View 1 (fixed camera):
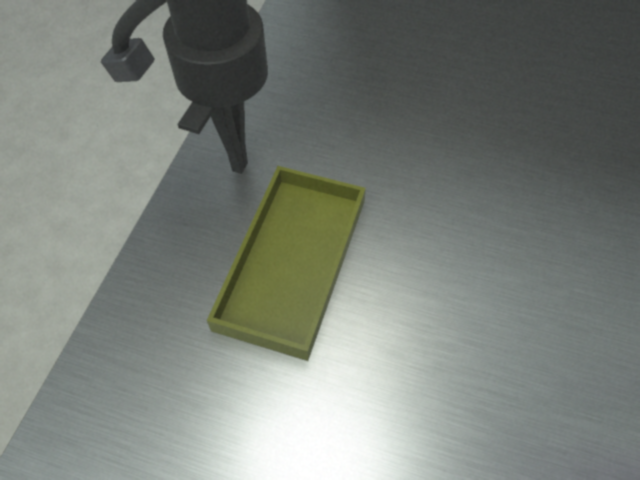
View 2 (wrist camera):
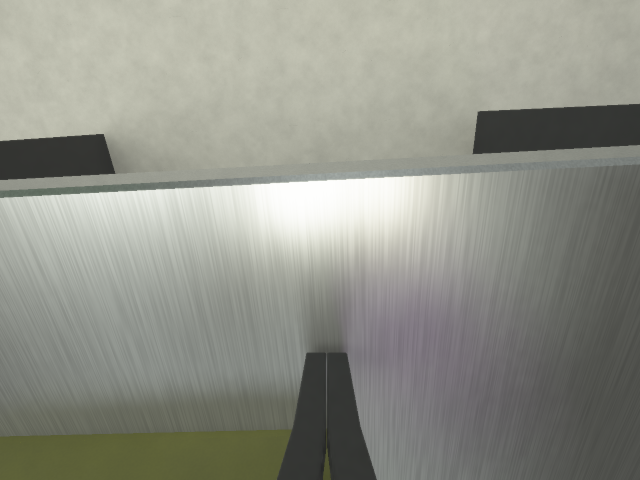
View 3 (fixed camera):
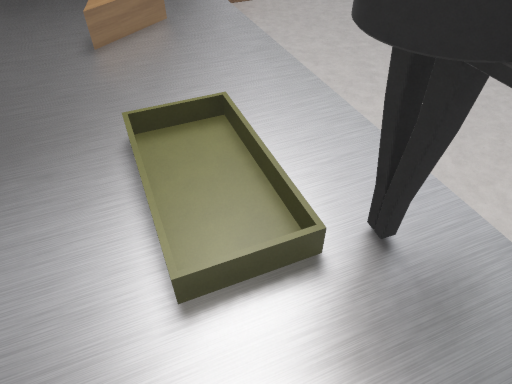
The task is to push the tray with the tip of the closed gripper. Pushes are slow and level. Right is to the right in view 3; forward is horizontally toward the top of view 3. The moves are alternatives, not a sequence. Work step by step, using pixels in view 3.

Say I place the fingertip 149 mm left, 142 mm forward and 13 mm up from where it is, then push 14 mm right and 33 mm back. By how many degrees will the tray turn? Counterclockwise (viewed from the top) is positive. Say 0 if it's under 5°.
Center of mass: [208, 177]
Path: [169, 93] to [180, 114]
The line of the push goes through the center of mass.
That leaves almost no lever to turn it.
Answer: 0

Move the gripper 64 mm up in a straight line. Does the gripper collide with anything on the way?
Path of the gripper's tip: [381, 227] to [410, 139]
Height above the table: 5 mm to 69 mm
Nothing is in the way.
Answer: No

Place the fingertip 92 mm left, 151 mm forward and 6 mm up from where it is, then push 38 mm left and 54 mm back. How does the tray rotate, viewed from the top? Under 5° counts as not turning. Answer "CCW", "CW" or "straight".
Center of mass: [208, 177]
Path: [237, 95] to [187, 130]
Looking along the push, its line passes 47 mm right of the center of mass.
Pushing on the right turns it counterclockwise.
Answer: CCW
